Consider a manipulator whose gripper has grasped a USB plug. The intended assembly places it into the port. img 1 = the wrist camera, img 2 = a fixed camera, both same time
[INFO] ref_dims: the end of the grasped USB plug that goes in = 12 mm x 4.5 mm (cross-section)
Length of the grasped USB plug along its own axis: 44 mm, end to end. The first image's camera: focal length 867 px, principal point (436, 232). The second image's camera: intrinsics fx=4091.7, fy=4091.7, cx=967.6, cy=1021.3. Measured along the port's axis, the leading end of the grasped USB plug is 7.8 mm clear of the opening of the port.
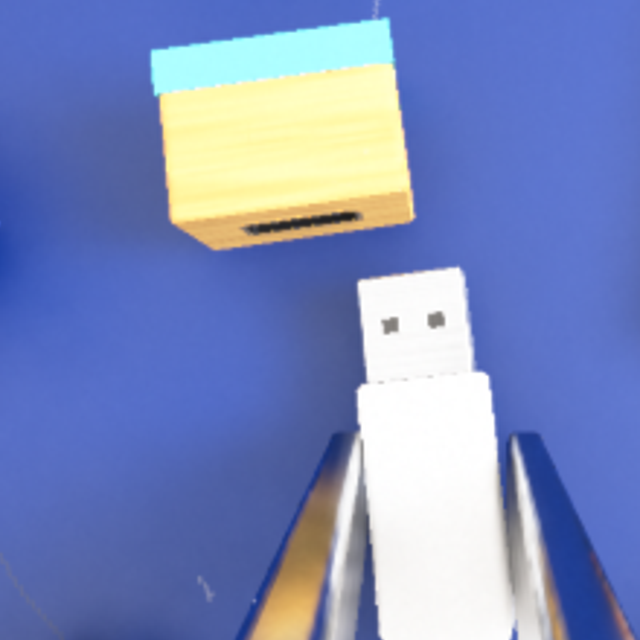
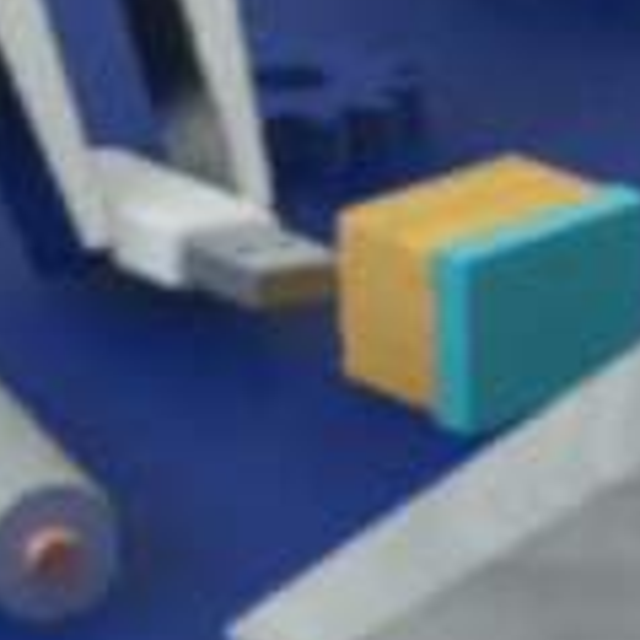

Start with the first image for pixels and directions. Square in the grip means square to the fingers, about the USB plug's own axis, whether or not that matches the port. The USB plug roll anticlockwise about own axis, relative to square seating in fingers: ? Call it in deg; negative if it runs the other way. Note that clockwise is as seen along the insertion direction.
+9
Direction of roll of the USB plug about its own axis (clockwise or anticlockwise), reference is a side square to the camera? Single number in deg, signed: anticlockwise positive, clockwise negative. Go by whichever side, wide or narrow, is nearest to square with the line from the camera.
+9
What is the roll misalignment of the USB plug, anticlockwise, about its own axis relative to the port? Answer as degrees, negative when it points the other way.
+9
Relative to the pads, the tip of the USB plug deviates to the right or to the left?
Left
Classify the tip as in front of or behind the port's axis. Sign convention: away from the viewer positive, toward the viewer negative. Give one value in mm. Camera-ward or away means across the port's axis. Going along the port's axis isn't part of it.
0
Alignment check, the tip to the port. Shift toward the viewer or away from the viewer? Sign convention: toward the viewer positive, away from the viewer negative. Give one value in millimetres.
0
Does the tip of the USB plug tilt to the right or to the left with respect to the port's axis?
Right
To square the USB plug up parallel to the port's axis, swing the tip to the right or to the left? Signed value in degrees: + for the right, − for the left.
-2
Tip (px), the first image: (411, 275)
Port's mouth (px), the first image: (302, 222)
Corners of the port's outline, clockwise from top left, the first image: (244, 226), (354, 210), (358, 219), (253, 234)
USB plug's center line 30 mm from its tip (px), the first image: (440, 543)
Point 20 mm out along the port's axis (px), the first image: (323, 395)
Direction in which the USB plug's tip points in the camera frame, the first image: [-0.11, -0.98, 0.18]
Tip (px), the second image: (298, 282)
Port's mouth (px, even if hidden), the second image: (430, 265)
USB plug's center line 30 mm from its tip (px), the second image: (121, 207)
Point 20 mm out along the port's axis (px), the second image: (304, 215)
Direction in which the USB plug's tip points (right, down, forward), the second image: [0.74, 0.38, -0.56]
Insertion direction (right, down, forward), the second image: [0.76, 0.37, -0.54]
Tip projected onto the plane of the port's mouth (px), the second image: (348, 302)
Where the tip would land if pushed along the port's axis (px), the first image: (402, 210)
